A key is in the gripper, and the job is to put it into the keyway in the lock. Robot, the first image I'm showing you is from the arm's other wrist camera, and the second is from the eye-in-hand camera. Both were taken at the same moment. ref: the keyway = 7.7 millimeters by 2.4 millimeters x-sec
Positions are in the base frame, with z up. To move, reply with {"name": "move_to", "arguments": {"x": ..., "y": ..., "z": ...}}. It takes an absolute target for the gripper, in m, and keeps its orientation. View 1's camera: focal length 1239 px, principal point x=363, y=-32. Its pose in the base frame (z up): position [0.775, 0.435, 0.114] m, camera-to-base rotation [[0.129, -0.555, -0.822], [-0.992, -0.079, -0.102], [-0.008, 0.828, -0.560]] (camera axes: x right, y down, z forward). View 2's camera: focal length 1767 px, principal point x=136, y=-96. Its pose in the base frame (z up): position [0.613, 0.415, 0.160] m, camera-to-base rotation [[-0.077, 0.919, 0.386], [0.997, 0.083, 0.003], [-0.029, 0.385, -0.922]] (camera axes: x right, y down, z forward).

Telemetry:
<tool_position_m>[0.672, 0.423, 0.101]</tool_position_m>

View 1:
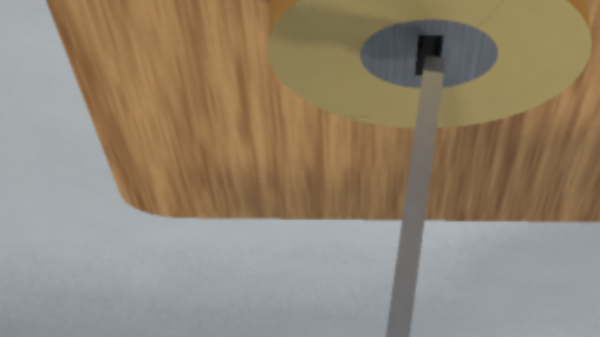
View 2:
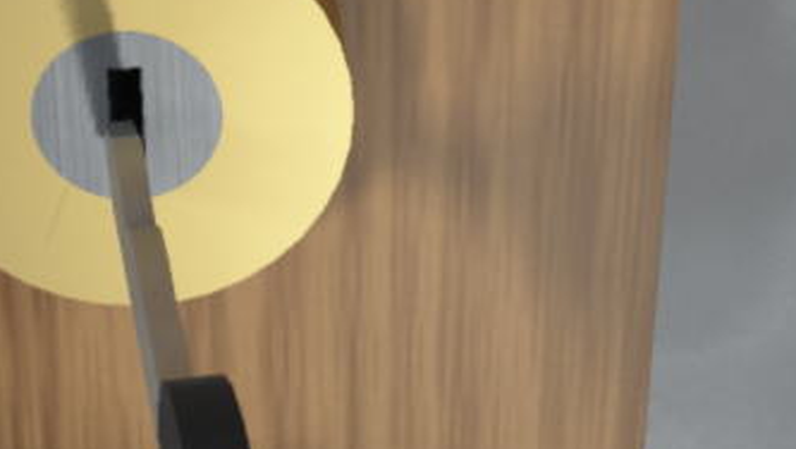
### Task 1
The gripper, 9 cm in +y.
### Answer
{"name": "move_to", "arguments": {"x": 0.672, "y": 0.513, "z": 0.101}}
